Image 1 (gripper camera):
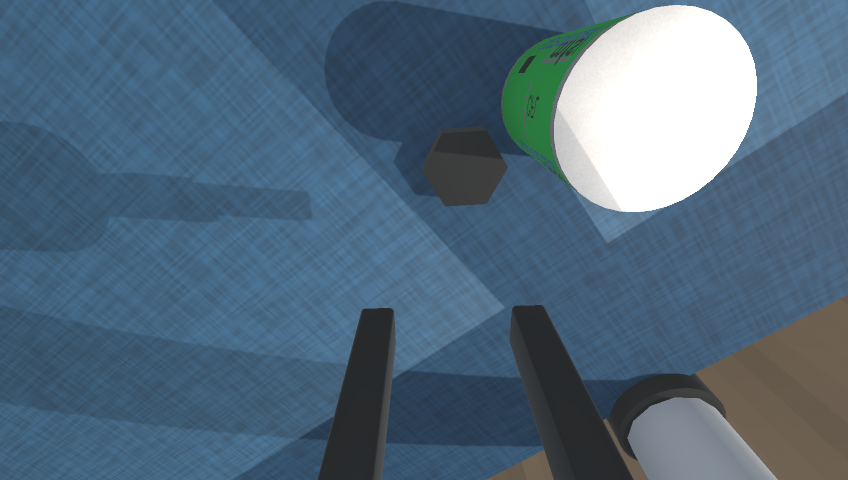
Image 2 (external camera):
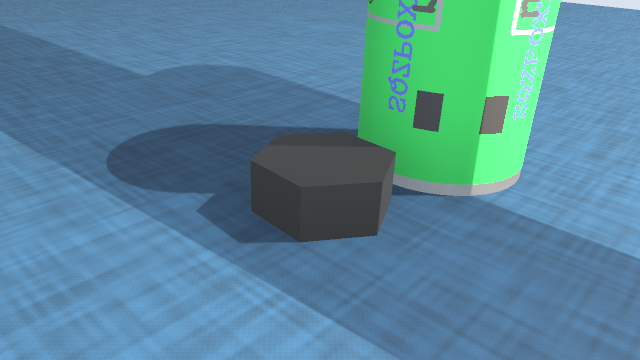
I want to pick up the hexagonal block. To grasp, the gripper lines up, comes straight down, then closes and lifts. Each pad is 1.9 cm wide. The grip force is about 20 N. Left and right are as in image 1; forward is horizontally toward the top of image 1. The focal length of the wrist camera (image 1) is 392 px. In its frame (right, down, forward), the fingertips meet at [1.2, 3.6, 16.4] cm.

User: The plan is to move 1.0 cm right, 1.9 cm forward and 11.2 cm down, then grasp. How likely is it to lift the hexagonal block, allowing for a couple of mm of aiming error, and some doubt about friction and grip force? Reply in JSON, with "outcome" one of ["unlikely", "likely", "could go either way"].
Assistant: {"outcome": "could go either way"}

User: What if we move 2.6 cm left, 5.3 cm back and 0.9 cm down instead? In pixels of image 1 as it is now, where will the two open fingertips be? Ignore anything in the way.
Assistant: [346, 405] and [443, 403]

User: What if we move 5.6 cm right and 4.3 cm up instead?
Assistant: [563, 407] and [715, 404]

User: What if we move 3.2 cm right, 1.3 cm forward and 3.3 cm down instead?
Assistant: [465, 262] and [565, 260]

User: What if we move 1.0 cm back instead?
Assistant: [395, 345] and [508, 343]
